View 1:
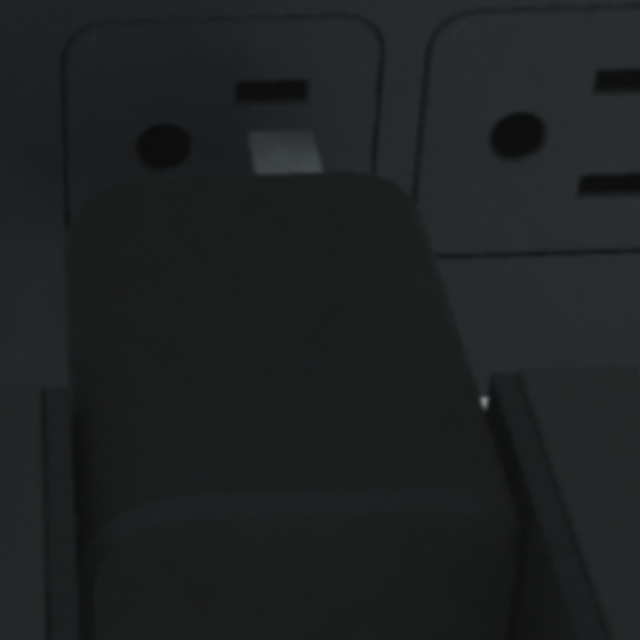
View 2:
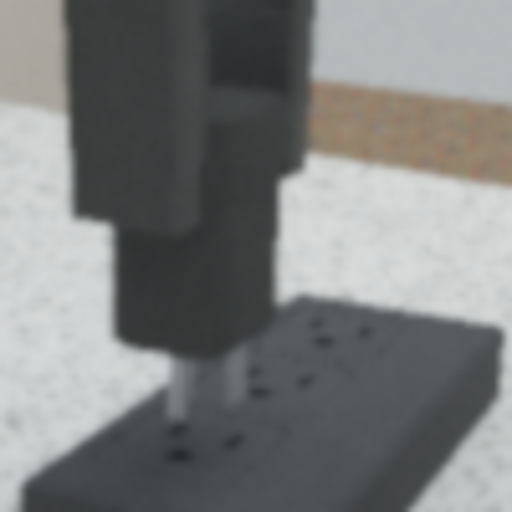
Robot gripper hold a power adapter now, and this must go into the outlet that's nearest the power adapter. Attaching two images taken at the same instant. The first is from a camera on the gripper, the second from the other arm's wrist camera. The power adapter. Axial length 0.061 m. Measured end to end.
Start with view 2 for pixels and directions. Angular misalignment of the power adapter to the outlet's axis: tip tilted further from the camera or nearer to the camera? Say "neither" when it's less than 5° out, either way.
neither
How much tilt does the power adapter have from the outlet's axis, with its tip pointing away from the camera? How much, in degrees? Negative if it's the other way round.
0
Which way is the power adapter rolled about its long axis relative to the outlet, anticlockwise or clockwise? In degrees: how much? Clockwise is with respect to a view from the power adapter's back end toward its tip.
0°
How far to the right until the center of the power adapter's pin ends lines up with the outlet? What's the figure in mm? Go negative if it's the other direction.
-0.1
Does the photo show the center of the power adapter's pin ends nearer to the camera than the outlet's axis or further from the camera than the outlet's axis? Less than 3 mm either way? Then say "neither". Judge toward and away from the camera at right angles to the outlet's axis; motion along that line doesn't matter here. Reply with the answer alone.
neither
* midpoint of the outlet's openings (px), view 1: [220, 147]
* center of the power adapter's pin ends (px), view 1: [226, 191]
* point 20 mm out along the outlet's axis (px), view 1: [238, 256]
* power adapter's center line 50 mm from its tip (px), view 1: [284, 530]
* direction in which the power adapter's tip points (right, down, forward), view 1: [-0.03, -0.58, 0.82]
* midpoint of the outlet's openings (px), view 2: [193, 443]
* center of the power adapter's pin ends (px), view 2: [194, 405]
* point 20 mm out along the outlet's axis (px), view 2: [195, 349]
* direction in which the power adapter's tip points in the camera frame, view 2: [-0.03, 0.96, 0.28]
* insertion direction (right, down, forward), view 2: [-0.03, 0.96, 0.28]
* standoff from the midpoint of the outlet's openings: 8.2 mm
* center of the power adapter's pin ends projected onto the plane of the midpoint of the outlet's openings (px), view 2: [194, 444]
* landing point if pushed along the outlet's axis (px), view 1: [219, 148]
